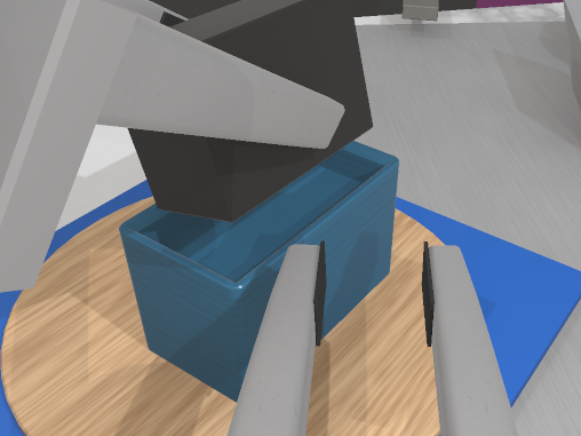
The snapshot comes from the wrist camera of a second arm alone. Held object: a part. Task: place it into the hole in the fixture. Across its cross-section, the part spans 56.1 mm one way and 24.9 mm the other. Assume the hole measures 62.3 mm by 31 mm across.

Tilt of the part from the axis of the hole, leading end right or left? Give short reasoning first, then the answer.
Leading end at [273, 166]
30 mm back along its center line: [241, 46]
If it were straight, that would be at [267, 51]
The difference has a component of 25.9 px left
At about 4.44 px/mm, that's 25.9 / 4.44 = 5.8 mm
Its top leans asin(5.8 / 30) = 11° that way, so its leading end points right
Answer: right

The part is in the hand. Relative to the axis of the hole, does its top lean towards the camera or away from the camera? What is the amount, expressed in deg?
11° away
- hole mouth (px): [270, 189]
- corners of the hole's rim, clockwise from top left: [136, 225], [297, 126], [385, 159], [235, 275]
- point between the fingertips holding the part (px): [260, 85]
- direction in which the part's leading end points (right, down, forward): [0.17, 0.83, 0.53]
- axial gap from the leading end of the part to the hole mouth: 6.4 mm
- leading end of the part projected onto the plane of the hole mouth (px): [274, 187]
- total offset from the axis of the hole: 1.3 mm
